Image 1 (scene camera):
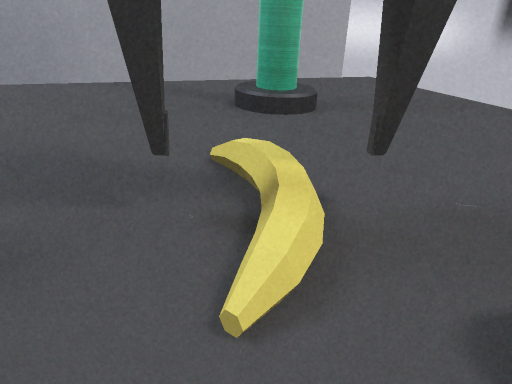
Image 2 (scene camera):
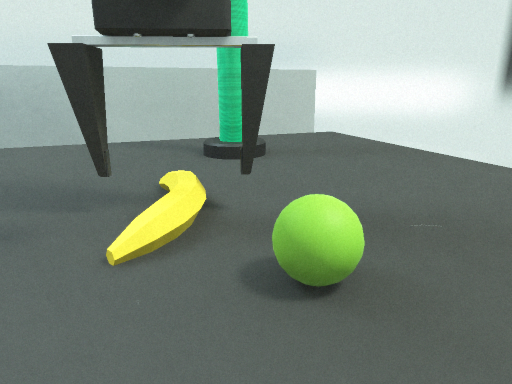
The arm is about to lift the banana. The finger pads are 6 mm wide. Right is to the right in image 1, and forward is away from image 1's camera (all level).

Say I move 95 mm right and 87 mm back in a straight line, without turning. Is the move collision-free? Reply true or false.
true
